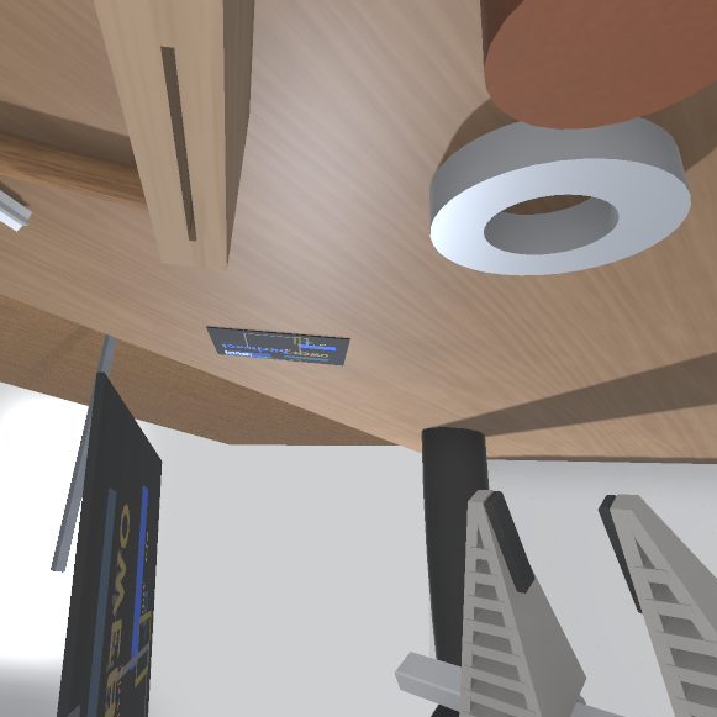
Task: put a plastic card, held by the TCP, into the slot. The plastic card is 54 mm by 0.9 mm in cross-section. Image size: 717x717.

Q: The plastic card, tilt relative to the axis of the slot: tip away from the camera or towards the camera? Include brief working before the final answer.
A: If it were straight, the plastic card would be seen about 82° from end-on
It's seen about 78° from end-on
Its rear end leans 82 - 78 = 4° towards the camera, so its tip points away from the camera
Answer: away
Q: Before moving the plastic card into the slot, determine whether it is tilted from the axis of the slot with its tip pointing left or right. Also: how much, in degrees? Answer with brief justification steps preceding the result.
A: Tip at (139, 429)
30 mm back along its center line: (120, 678)
If it were straight, that would be at (92, 673)
The difference has a component of 28.4 px right
At about 8.16 px/mm, that's 28.4 / 8.16 = 3.5 mm
Its rear end leans asin(3.5 / 30) = 7° that way, so its tip points left
Answer: left, 7 degrees
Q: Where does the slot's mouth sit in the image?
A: (183, 168)
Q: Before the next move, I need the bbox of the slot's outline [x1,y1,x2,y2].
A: [160, 49, 196, 240]
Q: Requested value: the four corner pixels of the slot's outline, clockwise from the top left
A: (160, 49), (174, 50), (196, 240), (188, 239)
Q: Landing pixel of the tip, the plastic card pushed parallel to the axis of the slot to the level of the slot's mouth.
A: (189, 171)
